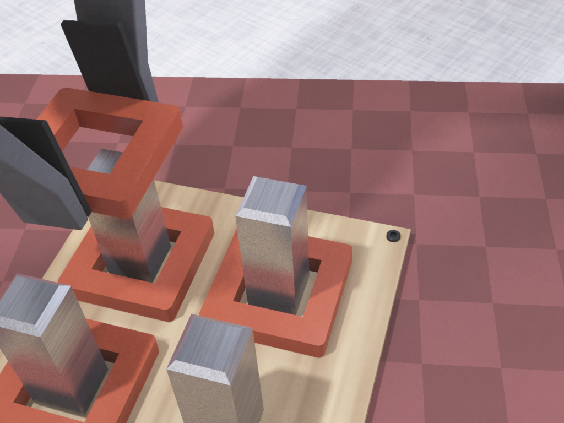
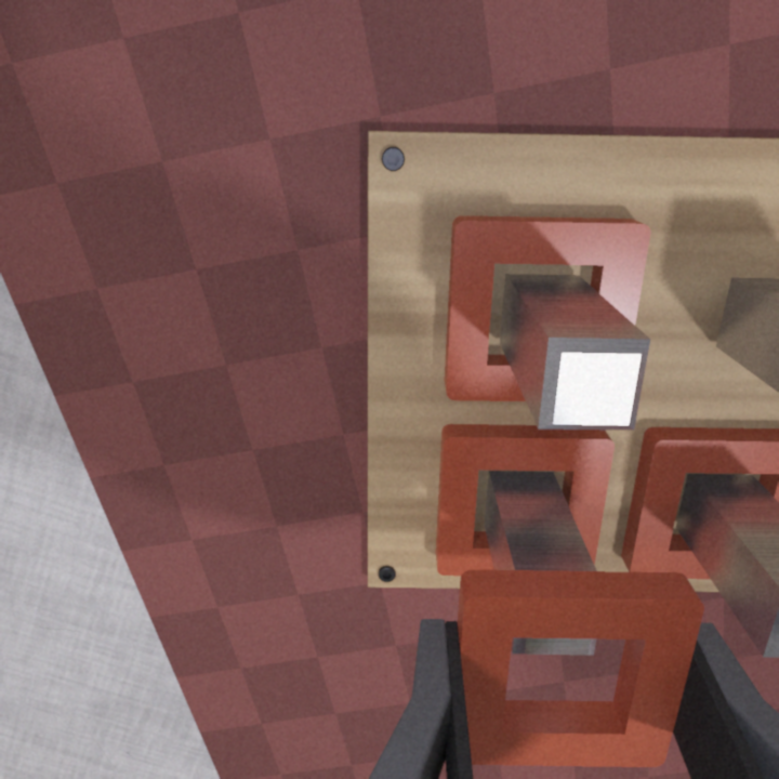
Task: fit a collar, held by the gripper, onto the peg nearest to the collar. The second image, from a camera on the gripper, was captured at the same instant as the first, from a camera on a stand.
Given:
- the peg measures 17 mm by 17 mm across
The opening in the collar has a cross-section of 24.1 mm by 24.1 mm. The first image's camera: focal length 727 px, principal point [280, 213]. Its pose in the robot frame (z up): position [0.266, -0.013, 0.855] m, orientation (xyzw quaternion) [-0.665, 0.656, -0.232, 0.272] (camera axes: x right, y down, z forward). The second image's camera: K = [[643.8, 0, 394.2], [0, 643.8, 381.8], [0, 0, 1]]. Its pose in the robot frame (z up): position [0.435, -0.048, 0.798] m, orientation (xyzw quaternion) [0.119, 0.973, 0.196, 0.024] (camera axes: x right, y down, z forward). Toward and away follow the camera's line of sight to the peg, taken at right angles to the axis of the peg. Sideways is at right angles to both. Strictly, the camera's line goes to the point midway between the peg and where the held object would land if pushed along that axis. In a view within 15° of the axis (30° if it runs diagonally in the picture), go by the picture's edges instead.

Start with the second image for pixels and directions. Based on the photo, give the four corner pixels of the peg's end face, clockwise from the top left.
[530, 604], [596, 604], [588, 655], [524, 654]
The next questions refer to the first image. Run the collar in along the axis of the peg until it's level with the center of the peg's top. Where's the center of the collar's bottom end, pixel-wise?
[98, 163]
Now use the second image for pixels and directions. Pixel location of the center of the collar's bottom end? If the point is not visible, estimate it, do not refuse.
[561, 656]
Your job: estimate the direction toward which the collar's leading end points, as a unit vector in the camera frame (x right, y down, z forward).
[0.00, -0.39, 0.92]
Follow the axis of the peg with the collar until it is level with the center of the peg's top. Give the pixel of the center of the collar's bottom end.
[558, 646]
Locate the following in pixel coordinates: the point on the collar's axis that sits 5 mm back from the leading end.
[567, 676]
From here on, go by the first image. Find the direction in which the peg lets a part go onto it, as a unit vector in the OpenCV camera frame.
[0.05, 0.67, 0.74]
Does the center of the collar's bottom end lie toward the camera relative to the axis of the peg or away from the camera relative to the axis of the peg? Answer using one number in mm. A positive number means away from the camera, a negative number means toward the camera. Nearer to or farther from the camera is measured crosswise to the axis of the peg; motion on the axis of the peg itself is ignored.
2.5
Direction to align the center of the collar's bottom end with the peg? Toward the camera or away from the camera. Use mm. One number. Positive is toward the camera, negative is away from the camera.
2.5
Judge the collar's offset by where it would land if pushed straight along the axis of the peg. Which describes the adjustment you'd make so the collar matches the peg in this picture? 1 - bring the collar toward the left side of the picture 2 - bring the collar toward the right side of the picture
2
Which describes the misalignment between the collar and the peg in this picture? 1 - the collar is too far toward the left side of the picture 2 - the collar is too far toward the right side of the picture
1
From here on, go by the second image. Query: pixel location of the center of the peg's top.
[560, 630]
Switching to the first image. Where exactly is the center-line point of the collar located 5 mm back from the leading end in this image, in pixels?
[92, 146]
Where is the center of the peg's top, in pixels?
[111, 165]
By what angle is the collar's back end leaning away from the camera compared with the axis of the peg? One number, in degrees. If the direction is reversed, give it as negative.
0
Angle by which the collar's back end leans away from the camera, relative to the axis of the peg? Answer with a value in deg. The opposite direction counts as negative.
0
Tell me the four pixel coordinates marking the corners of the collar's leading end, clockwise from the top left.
[68, 104], [185, 124], [130, 220], [0, 194]
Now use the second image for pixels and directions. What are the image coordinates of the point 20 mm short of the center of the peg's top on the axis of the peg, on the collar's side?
[587, 716]
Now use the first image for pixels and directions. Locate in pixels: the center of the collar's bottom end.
[96, 158]
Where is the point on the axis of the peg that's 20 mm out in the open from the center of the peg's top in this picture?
[96, 116]
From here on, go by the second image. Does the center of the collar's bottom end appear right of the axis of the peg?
no
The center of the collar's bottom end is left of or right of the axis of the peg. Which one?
left
